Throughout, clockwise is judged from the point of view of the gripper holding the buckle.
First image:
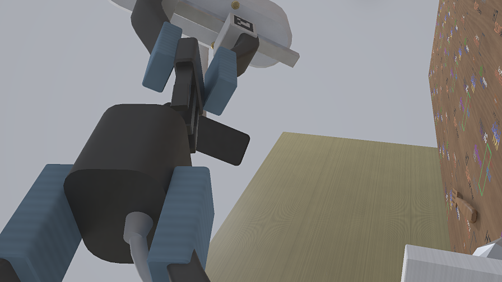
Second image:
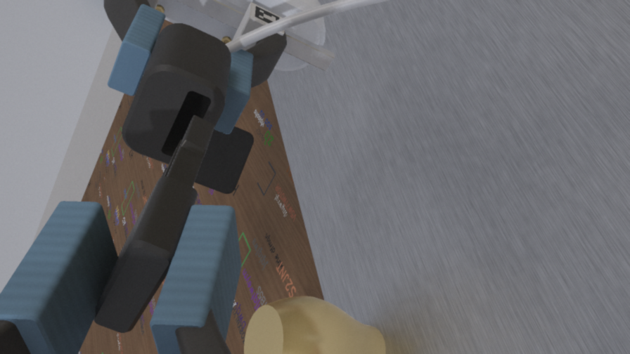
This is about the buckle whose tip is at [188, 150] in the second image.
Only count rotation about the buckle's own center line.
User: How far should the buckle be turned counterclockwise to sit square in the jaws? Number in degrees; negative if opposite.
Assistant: 31
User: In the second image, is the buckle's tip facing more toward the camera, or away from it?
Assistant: Away
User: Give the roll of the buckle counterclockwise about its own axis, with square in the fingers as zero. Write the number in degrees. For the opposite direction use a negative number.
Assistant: -31
